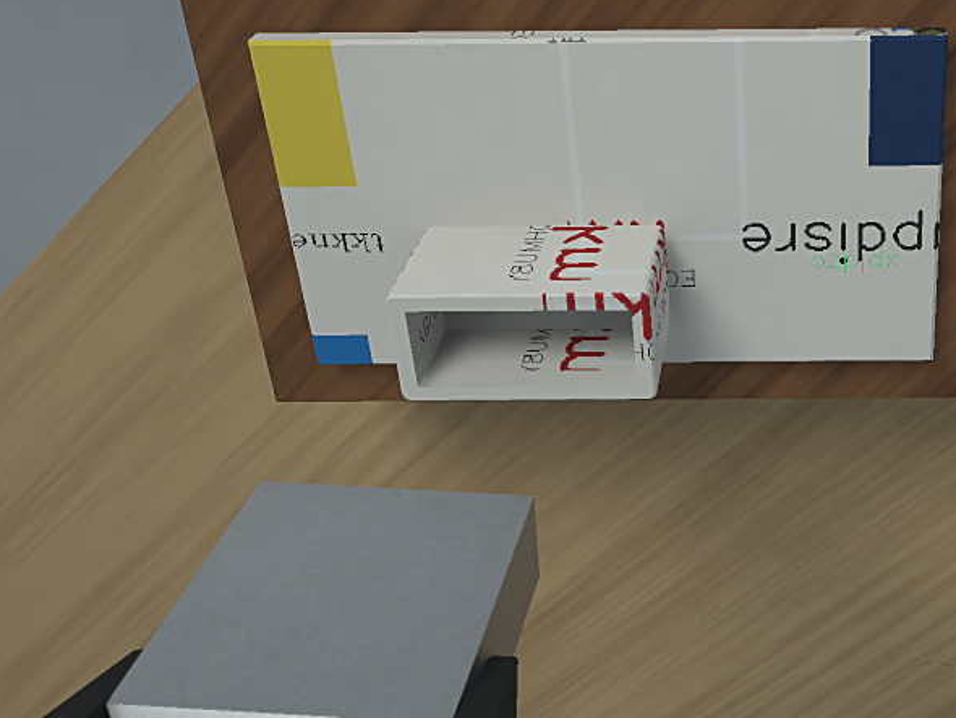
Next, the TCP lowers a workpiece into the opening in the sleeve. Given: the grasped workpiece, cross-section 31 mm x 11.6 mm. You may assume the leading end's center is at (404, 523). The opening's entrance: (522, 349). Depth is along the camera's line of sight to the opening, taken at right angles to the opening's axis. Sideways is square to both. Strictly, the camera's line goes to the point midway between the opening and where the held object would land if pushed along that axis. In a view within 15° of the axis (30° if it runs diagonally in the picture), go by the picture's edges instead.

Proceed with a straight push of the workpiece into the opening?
Not yet. Swing the workpiece's tail end 2.7 degrees right, pivoting on its leading end. Twist it 2.3 degrees counterclockwise, as seen from its tail end. Shift the workpiece 5.8 mm right and 1.8 mm to the far side. Then guide it straight in.

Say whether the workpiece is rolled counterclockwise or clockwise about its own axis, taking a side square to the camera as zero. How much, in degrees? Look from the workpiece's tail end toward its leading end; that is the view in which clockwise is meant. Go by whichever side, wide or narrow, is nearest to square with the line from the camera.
Counterclockwise, 25.7 degrees
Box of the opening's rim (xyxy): [404, 310, 637, 387]
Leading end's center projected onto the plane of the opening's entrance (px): (488, 327)
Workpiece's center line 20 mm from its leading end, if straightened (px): (339, 676)
